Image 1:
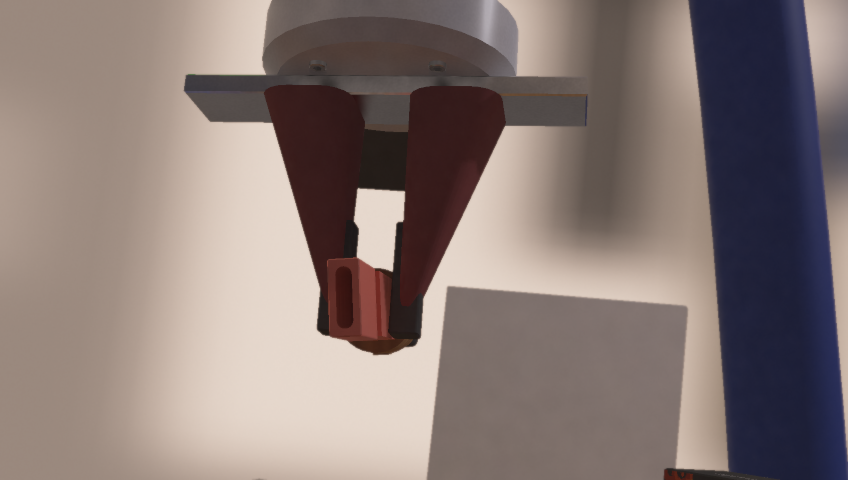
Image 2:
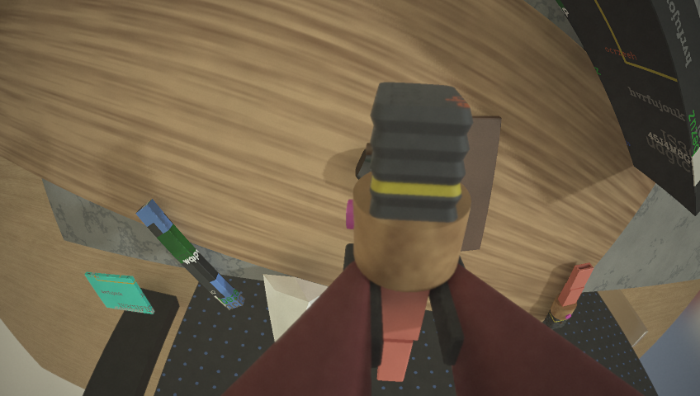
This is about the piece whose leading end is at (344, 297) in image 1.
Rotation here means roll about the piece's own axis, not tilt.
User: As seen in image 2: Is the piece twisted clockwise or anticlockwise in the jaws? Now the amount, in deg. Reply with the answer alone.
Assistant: 5° clockwise

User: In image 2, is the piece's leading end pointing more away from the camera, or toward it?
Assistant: away

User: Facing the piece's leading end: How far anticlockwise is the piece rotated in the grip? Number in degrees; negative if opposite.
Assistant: 5

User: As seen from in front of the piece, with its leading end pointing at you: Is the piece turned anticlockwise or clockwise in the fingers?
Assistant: anticlockwise

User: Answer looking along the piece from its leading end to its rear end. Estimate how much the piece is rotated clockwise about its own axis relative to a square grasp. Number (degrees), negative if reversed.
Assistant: -5
